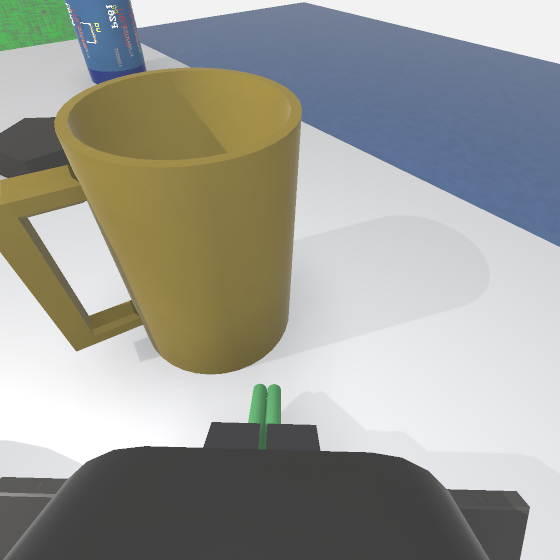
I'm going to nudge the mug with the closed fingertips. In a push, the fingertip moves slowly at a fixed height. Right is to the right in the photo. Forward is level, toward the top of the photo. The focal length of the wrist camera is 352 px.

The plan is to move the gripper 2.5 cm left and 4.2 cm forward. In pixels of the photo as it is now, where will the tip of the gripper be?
(216, 323)

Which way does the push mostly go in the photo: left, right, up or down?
up

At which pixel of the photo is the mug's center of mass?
(194, 250)

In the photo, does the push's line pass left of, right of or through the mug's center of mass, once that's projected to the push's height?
Through it

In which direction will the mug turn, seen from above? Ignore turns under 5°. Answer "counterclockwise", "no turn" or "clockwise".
no turn
